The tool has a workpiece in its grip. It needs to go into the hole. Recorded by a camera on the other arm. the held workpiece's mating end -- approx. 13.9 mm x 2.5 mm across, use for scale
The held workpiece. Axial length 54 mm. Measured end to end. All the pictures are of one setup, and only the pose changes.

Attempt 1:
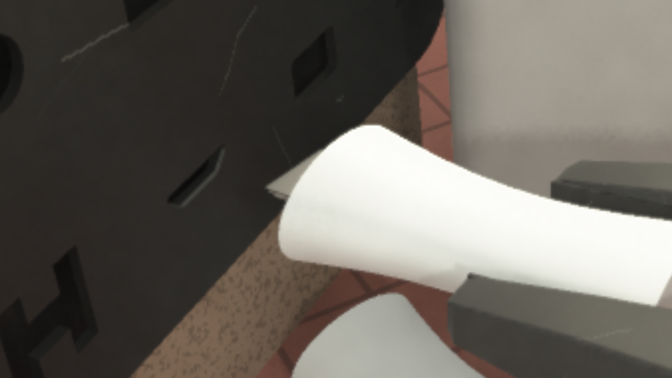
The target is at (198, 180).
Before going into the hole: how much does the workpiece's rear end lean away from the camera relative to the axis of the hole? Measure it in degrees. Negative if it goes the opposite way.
-1

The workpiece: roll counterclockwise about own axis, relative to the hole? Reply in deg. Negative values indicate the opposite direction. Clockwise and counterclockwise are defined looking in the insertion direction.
-11

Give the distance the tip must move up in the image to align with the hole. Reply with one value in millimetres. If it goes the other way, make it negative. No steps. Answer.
-4.3

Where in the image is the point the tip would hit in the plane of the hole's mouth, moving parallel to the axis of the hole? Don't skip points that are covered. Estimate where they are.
(161, 139)

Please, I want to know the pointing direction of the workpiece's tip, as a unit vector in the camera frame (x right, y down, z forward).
[-0.84, -0.24, 0.49]

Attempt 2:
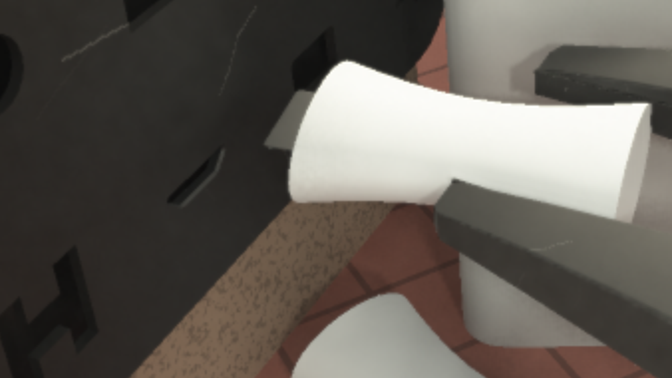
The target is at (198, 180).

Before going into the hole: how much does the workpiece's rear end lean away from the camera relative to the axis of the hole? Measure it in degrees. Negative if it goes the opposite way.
+7

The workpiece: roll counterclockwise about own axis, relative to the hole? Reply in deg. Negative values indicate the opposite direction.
+5

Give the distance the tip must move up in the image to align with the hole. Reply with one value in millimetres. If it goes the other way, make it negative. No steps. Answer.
-11.8

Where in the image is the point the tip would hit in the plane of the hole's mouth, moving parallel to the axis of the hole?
(244, 113)

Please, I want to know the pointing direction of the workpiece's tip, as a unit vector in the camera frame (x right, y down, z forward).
[-0.92, -0.13, 0.37]

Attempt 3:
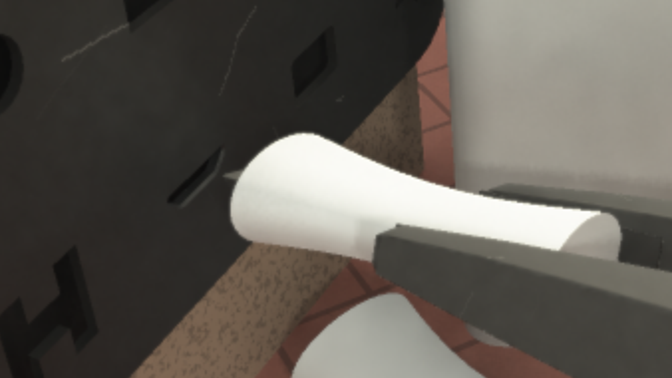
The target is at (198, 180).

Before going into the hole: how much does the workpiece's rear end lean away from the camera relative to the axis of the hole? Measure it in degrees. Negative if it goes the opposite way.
-2

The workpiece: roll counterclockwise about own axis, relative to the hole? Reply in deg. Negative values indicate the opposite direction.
-25

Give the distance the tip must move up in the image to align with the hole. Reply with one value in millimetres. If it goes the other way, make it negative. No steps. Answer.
-2.7

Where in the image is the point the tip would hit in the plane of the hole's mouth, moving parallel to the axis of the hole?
(211, 165)

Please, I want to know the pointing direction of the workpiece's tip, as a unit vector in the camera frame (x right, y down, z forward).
[-0.83, -0.20, 0.51]
